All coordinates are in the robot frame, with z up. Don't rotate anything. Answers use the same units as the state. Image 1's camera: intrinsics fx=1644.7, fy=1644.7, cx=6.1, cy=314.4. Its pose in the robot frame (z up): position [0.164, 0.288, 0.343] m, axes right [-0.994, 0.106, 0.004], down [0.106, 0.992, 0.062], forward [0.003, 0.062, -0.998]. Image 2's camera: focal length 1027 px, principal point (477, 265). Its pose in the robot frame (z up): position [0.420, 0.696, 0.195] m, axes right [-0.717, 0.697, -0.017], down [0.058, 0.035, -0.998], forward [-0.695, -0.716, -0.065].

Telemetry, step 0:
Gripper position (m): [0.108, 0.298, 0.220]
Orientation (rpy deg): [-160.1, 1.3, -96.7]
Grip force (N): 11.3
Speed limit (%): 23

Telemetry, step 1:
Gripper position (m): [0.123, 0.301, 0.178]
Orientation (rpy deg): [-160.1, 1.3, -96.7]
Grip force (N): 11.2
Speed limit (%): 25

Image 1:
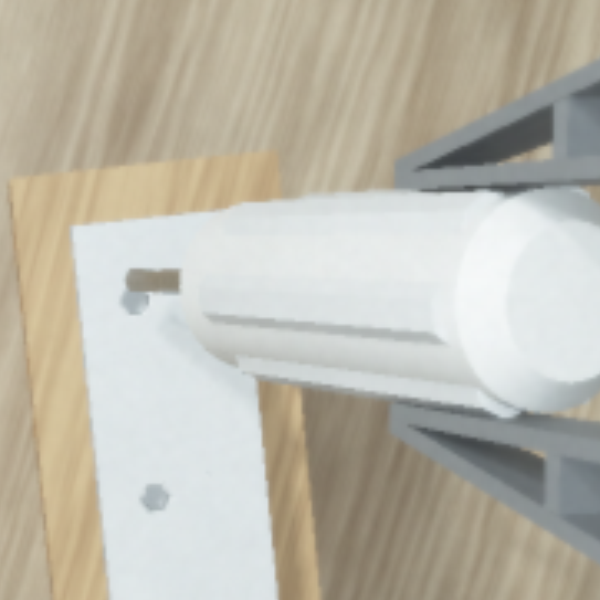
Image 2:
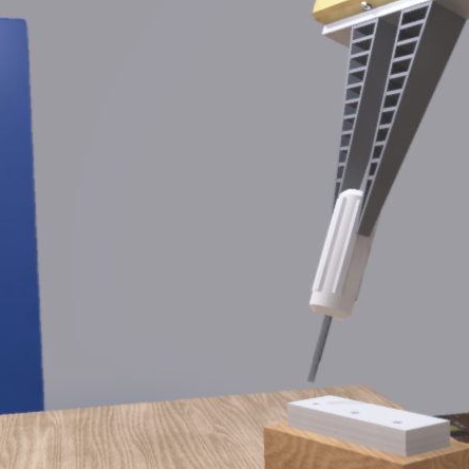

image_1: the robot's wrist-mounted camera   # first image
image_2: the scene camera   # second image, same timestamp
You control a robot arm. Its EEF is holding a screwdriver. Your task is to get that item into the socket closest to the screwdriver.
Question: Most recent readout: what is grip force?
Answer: 11.2 N
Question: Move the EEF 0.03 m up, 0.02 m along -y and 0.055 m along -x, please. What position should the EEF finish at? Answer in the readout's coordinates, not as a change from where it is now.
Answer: [0.068, 0.281, 0.208]
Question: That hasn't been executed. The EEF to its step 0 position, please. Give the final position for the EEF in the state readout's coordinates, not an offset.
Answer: [0.108, 0.298, 0.220]
